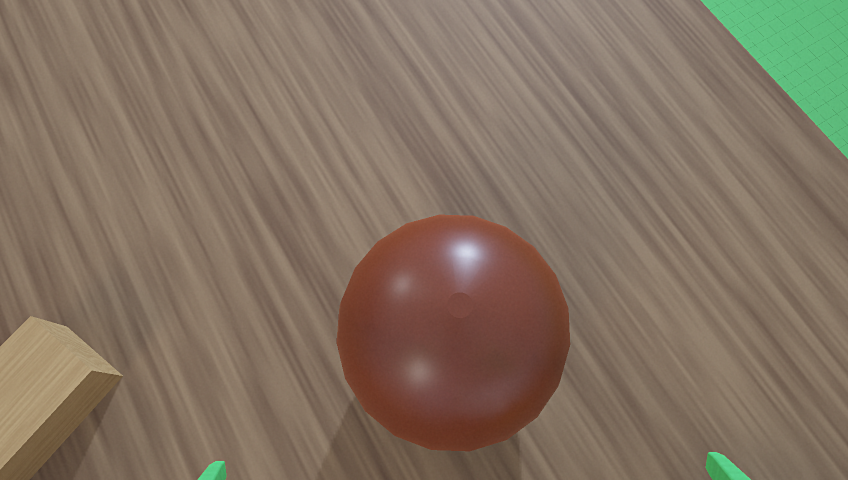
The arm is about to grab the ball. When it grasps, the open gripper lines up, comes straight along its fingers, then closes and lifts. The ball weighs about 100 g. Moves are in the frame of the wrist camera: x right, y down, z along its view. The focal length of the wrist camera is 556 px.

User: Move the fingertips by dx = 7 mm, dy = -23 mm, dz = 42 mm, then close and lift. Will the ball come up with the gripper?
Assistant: Yes
